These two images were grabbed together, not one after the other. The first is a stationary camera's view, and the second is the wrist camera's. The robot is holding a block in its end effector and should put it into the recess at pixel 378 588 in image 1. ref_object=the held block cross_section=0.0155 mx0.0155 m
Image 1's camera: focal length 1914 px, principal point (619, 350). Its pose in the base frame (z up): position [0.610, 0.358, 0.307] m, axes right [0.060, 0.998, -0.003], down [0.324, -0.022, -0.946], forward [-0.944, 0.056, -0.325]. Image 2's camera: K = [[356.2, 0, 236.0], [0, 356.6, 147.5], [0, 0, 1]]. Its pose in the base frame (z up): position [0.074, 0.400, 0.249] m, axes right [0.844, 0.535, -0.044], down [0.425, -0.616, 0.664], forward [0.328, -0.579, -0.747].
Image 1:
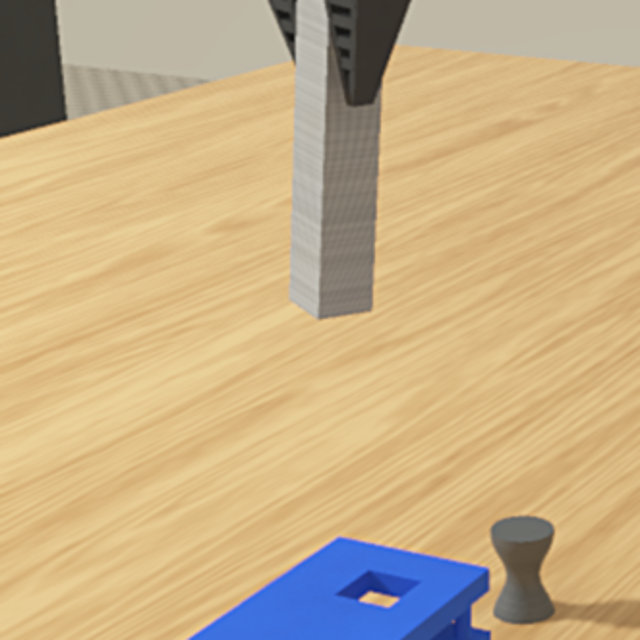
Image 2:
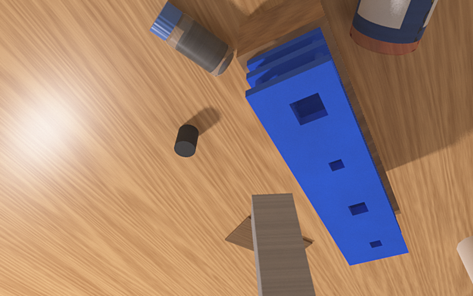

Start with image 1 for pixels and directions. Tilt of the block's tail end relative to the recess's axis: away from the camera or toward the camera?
toward

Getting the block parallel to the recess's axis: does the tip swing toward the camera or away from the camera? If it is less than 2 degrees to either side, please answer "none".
toward

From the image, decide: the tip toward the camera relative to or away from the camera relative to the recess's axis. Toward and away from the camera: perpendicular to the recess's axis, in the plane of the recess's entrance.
away

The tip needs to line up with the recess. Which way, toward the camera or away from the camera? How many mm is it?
toward, 21.1 mm

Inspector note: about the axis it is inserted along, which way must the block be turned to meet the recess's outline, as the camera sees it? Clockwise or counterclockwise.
counterclockwise
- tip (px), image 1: (330, 306)
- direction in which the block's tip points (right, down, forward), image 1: [-0.09, 0.93, 0.36]
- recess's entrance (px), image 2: (308, 109)
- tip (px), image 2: (270, 207)
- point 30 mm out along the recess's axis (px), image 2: (315, 146)
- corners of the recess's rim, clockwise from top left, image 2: (288, 104), (318, 92), (328, 115), (300, 125)
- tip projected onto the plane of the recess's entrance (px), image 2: (267, 105)
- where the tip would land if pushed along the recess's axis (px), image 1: (344, 555)

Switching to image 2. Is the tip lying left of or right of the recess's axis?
left

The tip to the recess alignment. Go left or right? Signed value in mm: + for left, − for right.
-21.8
